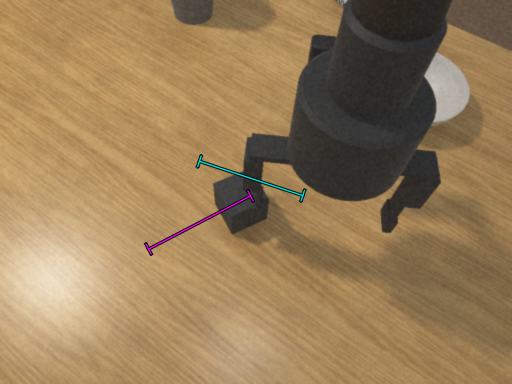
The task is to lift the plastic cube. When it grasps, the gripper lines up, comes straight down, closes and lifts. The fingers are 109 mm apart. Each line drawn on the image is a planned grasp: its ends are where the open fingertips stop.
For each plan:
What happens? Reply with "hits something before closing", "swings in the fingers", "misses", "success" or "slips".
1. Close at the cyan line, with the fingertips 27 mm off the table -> slips
